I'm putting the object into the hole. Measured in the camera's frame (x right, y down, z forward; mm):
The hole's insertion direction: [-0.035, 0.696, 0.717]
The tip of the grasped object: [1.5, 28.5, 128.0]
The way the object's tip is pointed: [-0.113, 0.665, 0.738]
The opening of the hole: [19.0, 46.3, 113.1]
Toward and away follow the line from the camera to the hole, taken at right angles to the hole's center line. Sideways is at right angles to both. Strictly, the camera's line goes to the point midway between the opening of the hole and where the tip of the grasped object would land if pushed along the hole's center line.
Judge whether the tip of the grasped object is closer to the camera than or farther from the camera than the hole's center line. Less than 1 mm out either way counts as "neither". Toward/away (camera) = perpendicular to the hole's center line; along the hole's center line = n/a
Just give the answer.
farther
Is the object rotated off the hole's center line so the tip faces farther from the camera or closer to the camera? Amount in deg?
1° farther
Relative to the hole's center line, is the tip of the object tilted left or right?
left
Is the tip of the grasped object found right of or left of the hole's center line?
left
